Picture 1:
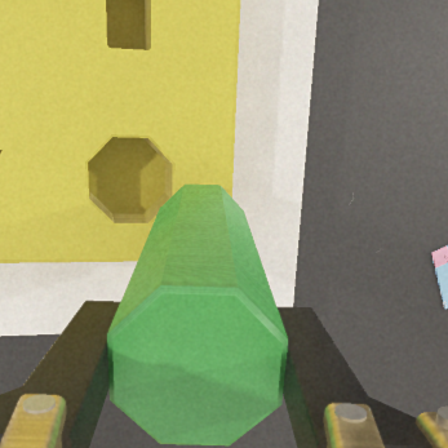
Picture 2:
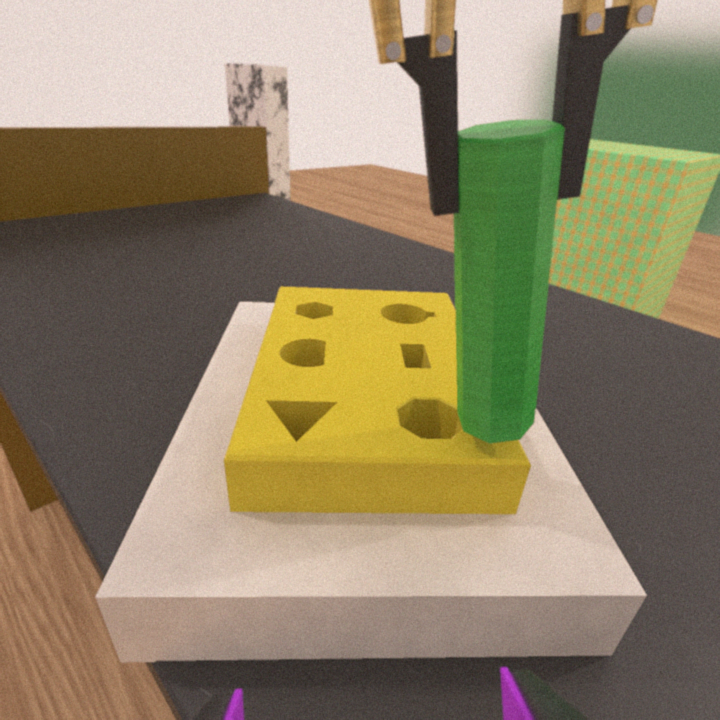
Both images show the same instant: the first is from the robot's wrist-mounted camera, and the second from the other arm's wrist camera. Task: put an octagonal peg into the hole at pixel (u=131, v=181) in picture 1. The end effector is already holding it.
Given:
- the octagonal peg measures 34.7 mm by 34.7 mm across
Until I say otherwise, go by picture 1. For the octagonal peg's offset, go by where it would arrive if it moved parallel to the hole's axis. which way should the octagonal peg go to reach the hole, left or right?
left

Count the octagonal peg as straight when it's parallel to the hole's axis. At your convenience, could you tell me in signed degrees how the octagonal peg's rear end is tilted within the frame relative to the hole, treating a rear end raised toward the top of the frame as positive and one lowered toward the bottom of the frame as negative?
-3°

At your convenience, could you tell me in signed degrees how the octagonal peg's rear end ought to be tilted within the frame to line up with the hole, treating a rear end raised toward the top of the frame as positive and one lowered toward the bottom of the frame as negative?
+3°

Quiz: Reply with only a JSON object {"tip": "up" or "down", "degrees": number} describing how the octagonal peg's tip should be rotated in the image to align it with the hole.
{"tip": "down", "degrees": 3}

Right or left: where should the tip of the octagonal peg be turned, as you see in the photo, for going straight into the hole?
left

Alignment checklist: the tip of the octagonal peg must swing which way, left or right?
left

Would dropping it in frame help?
No
